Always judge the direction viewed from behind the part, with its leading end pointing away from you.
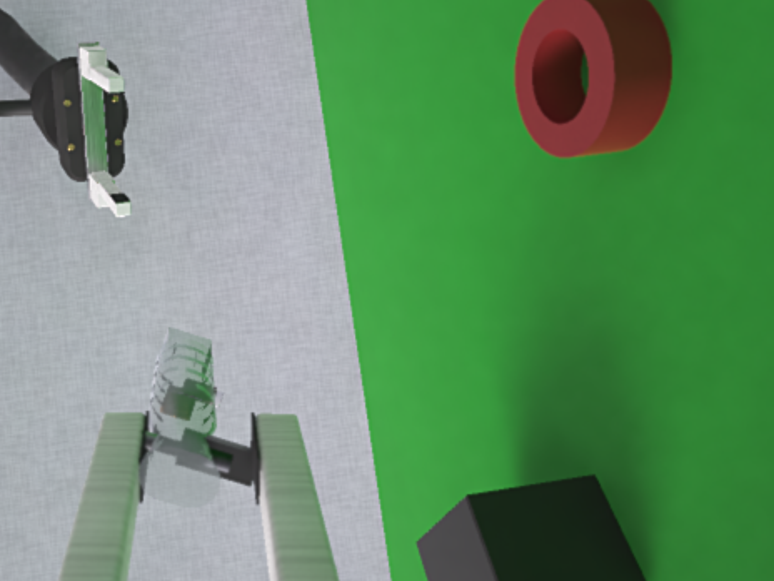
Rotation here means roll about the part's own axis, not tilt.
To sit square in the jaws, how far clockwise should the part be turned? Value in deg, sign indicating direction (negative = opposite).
-17.9
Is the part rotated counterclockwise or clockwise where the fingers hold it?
clockwise
